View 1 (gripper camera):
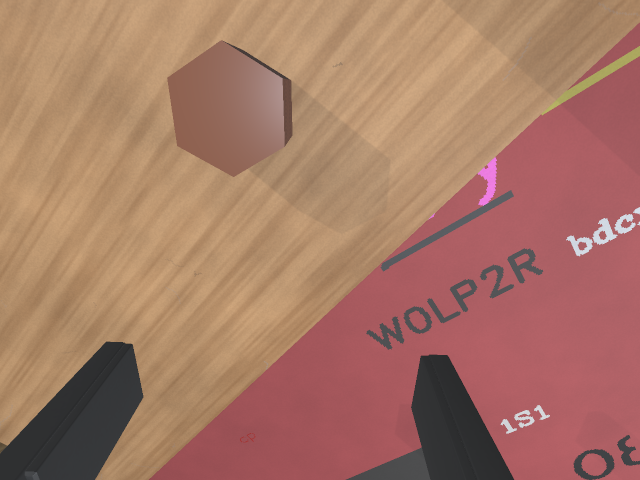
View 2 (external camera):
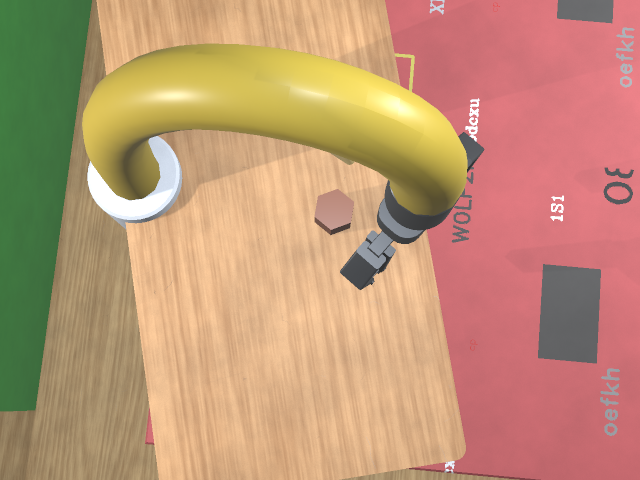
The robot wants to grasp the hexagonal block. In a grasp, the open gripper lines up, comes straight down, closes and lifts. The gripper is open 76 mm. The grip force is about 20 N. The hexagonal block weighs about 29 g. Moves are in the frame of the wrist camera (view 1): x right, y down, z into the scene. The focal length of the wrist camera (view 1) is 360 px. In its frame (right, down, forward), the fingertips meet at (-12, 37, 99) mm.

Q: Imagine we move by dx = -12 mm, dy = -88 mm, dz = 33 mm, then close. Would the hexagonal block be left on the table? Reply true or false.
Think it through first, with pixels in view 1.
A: Open fingertips: (152, 99) and (359, 107)
Their height above the table: 9 mm
Way in: clear.
The fingers overlap it by 21 mm from their tips.
Width at the pads: 34 mm
Once gripped, the pads press on it head-on.
Weight: about 29 g
Center of mass: (238, 110), 3 mm horizontally from the middle of where it's gripped
The pads can hold that.
Answer: false

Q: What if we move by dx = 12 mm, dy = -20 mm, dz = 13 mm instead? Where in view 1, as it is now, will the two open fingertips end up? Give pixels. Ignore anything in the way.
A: (199, 289) and (442, 299)

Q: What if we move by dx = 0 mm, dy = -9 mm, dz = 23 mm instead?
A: (173, 319) and (397, 328)

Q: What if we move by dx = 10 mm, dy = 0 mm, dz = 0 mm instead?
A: (177, 370) and (453, 381)

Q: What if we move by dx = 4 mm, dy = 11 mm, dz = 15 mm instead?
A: (177, 386) and (416, 395)

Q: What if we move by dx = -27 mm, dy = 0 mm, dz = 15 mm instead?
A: (78, 353) and (319, 363)

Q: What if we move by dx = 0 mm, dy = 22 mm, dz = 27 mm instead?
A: (177, 404) and (394, 413)

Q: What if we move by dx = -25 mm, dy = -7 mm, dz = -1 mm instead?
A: (48, 345) and (326, 356)

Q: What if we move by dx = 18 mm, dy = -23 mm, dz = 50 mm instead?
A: (242, 271) and (426, 279)
